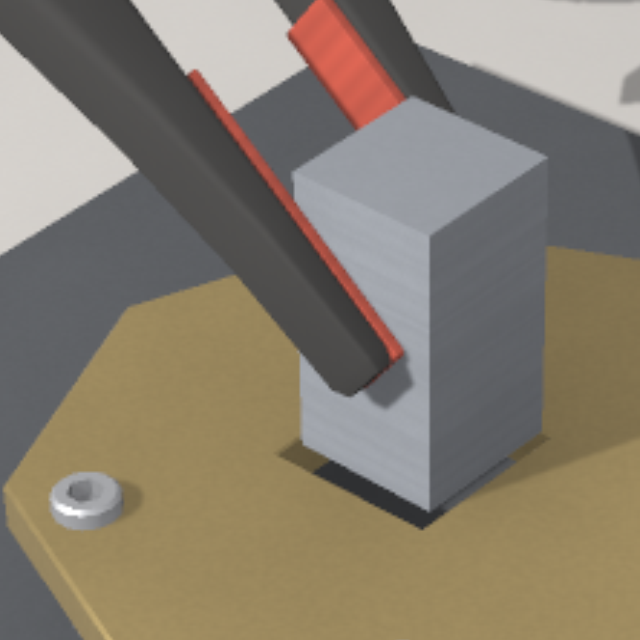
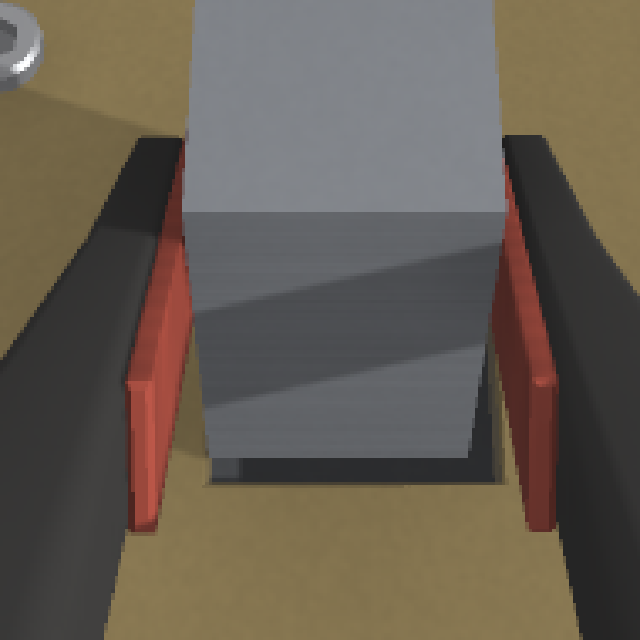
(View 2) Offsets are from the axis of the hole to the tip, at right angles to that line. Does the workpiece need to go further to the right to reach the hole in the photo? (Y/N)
Y

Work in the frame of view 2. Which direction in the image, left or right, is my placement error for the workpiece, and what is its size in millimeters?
Left, 1.0 mm

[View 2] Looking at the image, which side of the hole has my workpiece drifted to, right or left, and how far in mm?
Left, 1.0 mm
